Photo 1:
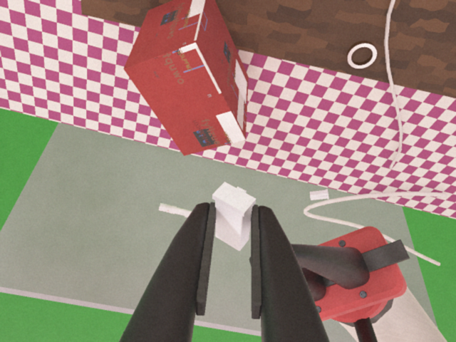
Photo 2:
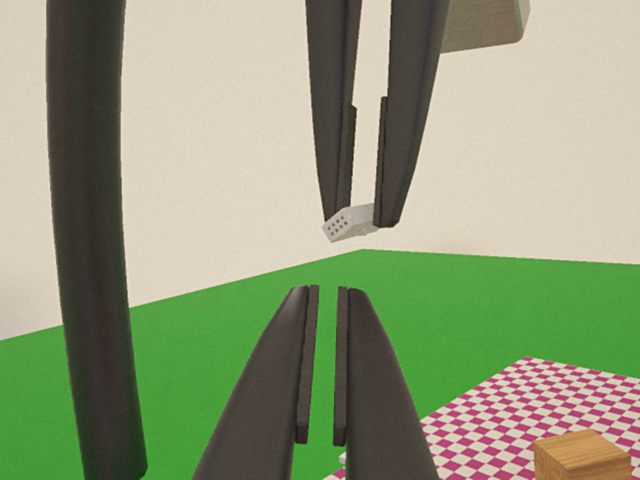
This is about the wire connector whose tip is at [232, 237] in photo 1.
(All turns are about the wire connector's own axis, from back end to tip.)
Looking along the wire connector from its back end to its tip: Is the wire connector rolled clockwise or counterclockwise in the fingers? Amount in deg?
clockwise, 32.0 degrees
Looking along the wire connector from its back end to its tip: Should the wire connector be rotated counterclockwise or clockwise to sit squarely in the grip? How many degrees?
counterclockwise, 32.0 degrees
